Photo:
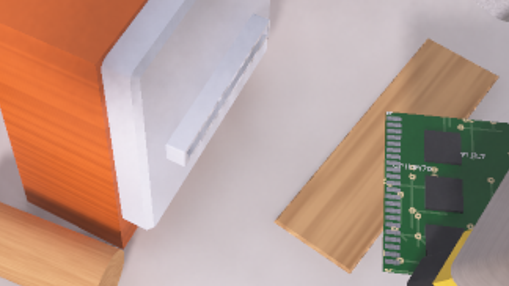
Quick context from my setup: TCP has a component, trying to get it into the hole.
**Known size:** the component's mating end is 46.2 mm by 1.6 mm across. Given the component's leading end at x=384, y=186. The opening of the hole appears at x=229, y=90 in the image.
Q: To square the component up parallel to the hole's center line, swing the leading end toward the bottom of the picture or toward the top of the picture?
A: up
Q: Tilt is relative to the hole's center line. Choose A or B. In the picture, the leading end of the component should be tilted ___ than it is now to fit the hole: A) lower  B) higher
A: B
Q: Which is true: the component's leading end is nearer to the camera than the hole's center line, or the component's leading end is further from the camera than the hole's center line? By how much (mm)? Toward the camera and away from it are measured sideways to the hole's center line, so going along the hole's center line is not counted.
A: 6.5 mm nearer
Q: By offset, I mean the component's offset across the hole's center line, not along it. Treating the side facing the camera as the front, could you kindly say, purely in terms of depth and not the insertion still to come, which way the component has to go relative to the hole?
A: Toward the back
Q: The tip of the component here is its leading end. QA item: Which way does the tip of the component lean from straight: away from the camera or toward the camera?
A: The tip leans 10.3° toward the camera.
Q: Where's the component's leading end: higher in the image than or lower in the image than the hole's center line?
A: lower
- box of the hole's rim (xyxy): [187, 26, 267, 160]
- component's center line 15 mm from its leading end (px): x=444, y=193
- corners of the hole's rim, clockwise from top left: x=267, y=26, x=267, y=35, x=187, y=160, x=187, y=151
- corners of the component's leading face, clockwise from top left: x=385, y=112, x=382, y=267, x=382, y=270, x=385, y=116
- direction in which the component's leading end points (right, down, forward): [-0.99, -0.09, 0.13]
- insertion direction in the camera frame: [-0.88, -0.36, 0.32]
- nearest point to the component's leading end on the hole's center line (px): x=397, y=161
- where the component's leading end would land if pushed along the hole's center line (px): x=213, y=112
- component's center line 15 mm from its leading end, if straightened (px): x=441, y=211
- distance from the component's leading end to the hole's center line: 9.9 mm
